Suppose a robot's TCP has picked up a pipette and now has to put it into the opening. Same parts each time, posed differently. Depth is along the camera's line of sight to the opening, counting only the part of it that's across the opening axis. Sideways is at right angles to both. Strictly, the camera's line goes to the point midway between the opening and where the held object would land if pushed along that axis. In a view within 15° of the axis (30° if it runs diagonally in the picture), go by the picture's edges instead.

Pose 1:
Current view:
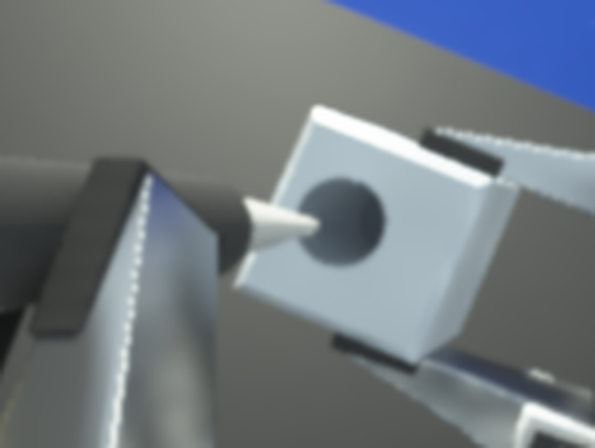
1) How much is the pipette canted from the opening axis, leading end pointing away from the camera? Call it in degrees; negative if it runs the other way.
0
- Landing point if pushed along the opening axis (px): [325, 225]

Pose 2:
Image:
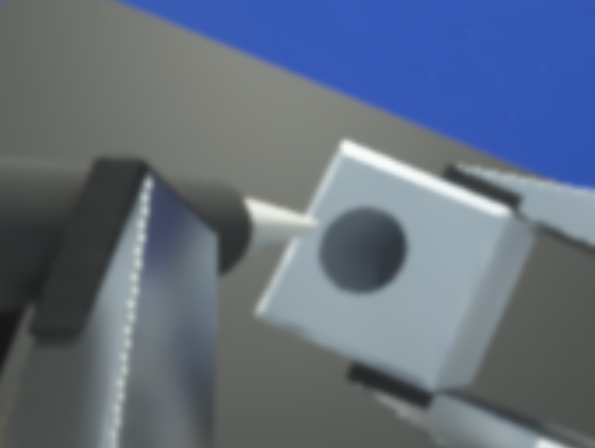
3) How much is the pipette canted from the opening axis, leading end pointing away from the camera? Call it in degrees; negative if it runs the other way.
+3
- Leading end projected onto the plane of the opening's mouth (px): [335, 235]

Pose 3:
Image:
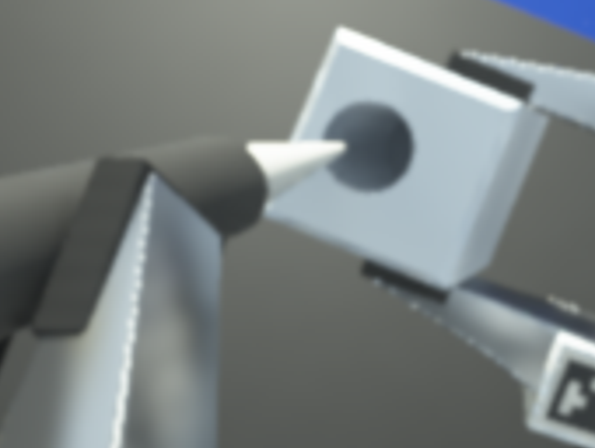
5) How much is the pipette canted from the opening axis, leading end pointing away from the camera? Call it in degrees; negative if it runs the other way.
-2
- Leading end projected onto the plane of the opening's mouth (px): [343, 149]

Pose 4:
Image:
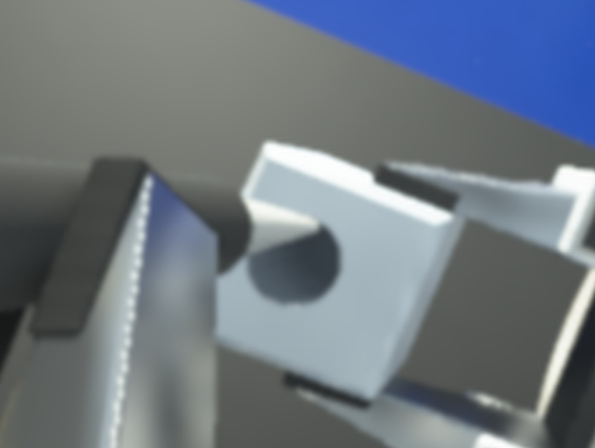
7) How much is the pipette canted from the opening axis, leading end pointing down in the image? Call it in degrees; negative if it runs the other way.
+1
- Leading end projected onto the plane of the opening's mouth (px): [321, 225]

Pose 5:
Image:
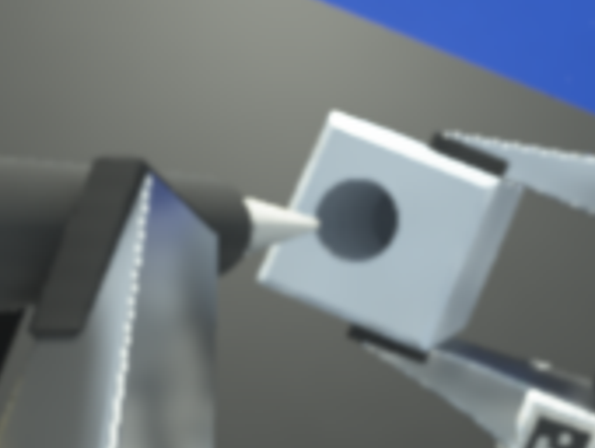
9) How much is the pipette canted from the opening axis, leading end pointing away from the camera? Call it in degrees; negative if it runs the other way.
0
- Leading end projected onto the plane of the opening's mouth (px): [345, 224]

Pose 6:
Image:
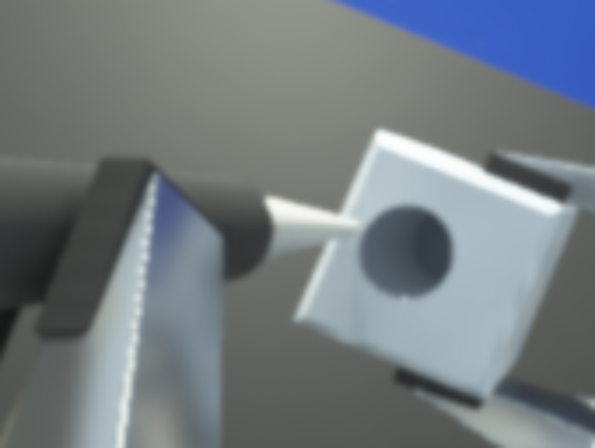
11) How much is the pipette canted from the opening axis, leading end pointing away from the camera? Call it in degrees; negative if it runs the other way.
-7
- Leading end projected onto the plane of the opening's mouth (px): [355, 227]

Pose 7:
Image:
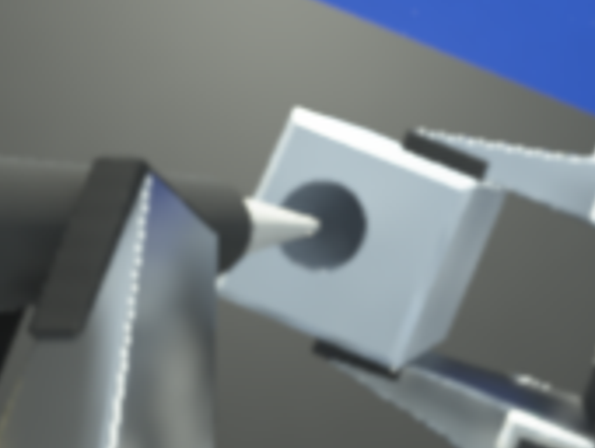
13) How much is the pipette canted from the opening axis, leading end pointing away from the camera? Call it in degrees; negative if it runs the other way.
0
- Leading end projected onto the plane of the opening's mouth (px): [320, 225]
